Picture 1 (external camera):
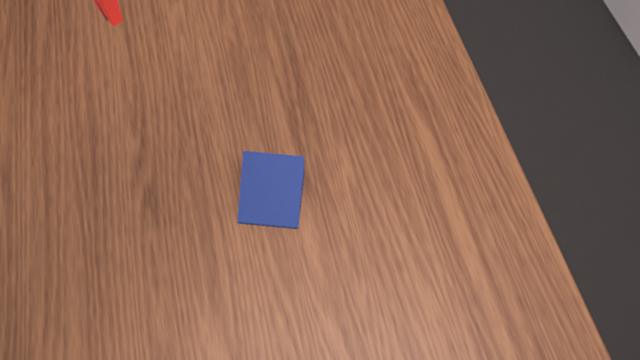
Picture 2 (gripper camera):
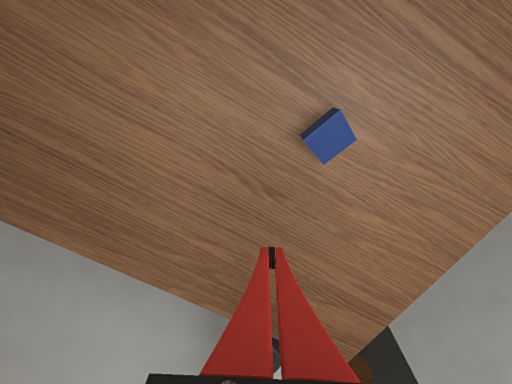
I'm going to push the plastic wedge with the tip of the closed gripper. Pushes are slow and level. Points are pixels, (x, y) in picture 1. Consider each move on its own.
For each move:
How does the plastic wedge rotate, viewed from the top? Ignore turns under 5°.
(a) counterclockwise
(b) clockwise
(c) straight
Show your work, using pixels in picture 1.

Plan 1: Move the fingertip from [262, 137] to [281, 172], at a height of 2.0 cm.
Center of mass: [272, 185]
Looking along the push, its line passes 1.0 cm left of the center of mass.
Pushing on the left turns it clockwise.
Answer: b

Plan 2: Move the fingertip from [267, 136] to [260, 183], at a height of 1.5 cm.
Center of mass: [272, 185]
Looking along the push, its line passes 0.9 cm right of the center of mass.
Pushing on the right turns it counterclockwise.
Answer: a
